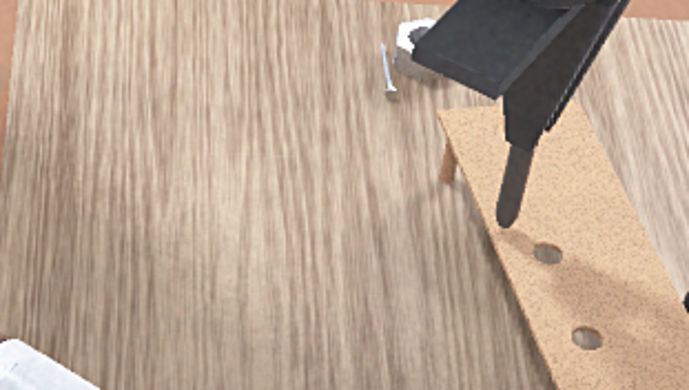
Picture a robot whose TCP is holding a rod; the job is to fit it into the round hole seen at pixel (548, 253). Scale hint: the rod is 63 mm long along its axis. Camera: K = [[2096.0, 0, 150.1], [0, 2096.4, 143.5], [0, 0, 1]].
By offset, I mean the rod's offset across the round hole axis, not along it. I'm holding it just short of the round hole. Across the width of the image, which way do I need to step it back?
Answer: To the right.
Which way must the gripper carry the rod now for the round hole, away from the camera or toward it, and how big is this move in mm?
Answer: Toward the camera, 5.0 mm.
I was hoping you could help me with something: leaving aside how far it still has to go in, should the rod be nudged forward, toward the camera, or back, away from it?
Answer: forward
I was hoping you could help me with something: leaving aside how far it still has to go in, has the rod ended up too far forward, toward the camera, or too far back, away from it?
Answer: back
